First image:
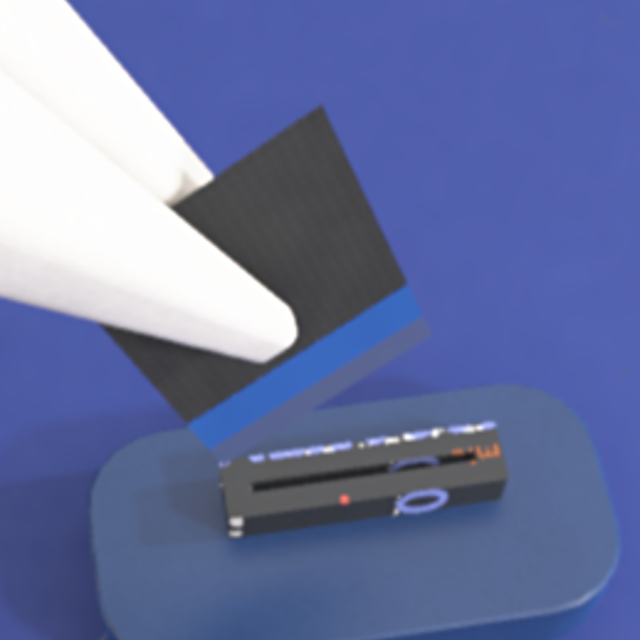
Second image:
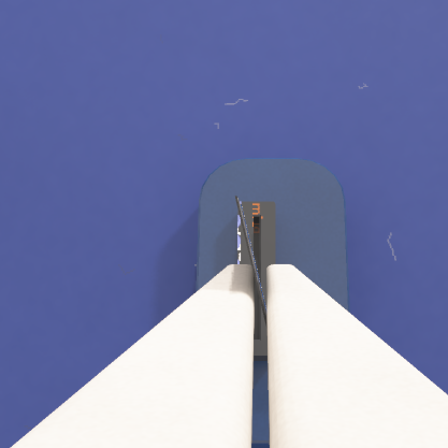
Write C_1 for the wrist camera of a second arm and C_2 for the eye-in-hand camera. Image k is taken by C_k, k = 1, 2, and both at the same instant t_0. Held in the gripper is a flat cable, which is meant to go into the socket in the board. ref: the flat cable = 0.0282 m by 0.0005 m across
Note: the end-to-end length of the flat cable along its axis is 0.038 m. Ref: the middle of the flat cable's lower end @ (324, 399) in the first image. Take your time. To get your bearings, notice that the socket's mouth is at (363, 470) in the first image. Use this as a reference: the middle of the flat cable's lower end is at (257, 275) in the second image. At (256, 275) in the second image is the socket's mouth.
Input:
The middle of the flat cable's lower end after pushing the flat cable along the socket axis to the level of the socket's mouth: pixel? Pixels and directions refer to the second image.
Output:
(257, 300)

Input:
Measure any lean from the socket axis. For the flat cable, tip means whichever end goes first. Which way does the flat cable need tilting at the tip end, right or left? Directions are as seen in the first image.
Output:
Left

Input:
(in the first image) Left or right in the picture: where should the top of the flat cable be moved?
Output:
Right

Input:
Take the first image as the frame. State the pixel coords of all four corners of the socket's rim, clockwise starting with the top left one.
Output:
(250, 481), (473, 449), (476, 458), (252, 490)

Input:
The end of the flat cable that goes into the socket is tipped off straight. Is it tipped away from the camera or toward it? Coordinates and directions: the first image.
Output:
away

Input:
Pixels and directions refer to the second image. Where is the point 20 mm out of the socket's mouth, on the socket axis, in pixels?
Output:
(255, 242)

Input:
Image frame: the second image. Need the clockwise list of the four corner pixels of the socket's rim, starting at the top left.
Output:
(253, 215), (259, 215), (259, 339), (253, 339)

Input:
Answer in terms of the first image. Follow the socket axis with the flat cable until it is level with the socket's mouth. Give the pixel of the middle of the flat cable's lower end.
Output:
(319, 478)

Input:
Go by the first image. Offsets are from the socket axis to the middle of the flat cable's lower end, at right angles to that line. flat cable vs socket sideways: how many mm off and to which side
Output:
6 mm, left

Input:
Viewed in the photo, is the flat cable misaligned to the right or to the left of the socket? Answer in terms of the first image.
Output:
Left

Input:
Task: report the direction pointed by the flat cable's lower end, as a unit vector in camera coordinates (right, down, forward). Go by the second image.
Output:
[-0.01, -0.06, 1.00]

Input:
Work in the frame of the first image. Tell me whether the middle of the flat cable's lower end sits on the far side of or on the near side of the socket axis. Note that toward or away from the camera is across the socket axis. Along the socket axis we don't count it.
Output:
near side

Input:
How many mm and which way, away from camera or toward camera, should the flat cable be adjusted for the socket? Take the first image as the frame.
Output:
2 mm away from the camera.

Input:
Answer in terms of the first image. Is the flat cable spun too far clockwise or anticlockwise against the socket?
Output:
anticlockwise

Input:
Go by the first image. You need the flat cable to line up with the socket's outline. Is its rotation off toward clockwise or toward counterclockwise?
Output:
It's off toward counterclockwise.

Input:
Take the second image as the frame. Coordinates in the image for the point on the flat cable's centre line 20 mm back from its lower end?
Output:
(257, 281)

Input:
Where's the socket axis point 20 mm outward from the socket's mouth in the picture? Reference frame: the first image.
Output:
(375, 374)

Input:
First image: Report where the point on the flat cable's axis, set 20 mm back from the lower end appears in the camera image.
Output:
(260, 303)

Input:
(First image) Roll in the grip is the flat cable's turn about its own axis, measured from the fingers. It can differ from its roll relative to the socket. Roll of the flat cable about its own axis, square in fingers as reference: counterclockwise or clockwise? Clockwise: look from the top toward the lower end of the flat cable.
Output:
counterclockwise

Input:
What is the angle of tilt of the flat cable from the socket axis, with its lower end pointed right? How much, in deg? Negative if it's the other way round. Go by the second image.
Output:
0

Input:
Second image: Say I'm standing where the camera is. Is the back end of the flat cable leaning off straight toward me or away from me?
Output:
Toward
